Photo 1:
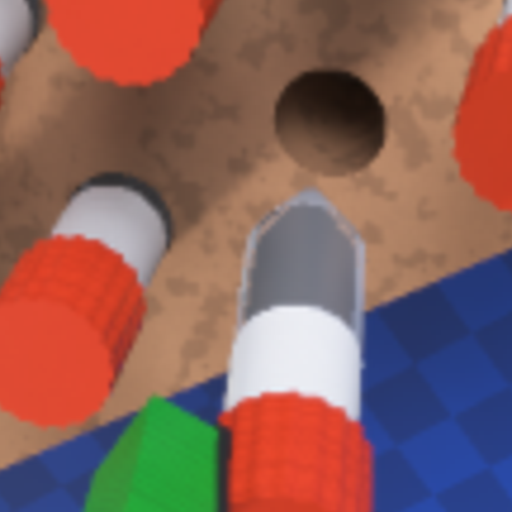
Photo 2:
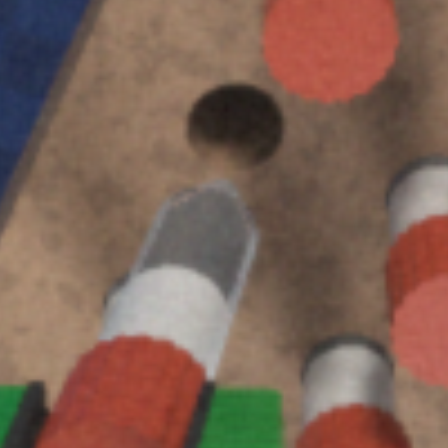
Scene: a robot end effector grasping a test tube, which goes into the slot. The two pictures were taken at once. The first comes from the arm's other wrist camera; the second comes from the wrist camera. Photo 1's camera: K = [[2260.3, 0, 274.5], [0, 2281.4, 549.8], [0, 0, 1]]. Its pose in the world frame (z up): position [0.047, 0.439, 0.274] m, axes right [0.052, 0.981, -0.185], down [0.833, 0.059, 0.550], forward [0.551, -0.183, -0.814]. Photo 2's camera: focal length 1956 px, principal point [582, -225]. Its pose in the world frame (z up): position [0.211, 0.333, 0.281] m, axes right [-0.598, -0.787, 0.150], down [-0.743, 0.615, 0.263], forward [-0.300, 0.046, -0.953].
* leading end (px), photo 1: [310, 201]
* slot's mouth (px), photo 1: [330, 123]
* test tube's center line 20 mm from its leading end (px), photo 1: [300, 319]
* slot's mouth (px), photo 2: [235, 127]
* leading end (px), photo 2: [222, 190]
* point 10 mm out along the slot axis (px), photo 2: [233, 166]
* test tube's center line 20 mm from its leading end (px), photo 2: [185, 284]
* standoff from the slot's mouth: 16 mm
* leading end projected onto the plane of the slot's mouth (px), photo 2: [225, 126]
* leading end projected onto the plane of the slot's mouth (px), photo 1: [338, 131]
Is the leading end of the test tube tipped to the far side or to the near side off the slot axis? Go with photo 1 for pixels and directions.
near side
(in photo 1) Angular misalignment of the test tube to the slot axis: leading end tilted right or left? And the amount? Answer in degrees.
9 deg left
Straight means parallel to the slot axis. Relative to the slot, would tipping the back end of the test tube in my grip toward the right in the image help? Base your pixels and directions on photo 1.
No
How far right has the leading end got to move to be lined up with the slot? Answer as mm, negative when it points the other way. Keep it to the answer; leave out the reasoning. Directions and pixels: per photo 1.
-1
